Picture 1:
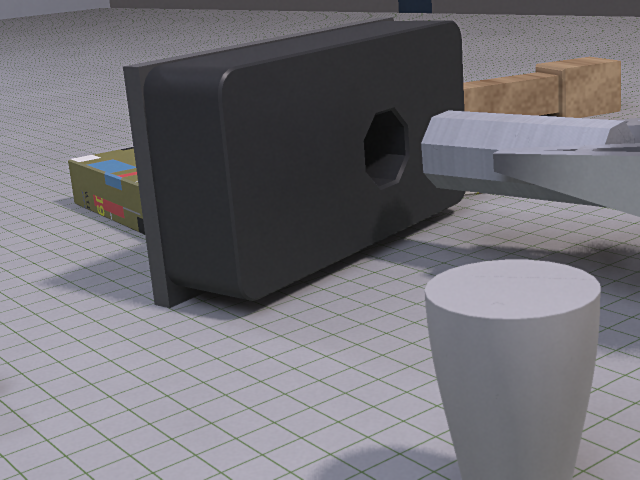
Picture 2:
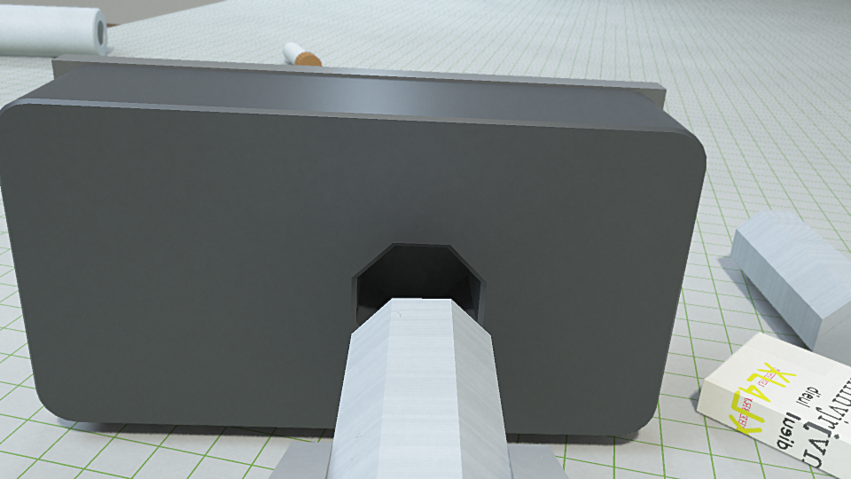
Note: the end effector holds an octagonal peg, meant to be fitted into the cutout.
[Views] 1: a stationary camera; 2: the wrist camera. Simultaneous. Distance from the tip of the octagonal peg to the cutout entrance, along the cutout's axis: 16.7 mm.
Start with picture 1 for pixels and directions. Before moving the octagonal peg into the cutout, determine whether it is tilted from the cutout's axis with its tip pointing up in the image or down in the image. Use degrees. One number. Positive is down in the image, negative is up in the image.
0
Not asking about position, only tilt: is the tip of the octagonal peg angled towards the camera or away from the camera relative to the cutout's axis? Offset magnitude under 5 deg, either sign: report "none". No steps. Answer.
none
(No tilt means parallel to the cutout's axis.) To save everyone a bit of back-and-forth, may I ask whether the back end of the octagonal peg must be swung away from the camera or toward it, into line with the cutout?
Away
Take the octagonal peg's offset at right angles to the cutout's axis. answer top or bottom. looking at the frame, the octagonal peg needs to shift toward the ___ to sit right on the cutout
bottom
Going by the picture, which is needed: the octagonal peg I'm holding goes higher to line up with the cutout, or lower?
lower
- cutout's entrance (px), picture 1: (387, 148)
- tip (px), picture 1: (442, 149)
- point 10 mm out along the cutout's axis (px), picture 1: (420, 151)
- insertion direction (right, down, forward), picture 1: [-0.79, -0.12, 0.60]
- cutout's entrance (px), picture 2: (418, 304)
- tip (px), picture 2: (420, 359)
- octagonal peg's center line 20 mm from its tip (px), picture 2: (419, 460)
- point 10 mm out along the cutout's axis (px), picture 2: (419, 339)
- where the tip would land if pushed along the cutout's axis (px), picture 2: (418, 299)
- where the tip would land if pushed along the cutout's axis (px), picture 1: (387, 144)
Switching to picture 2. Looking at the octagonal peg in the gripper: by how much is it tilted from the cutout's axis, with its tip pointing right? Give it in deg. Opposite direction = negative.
2
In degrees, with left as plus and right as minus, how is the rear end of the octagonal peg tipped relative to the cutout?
+2°
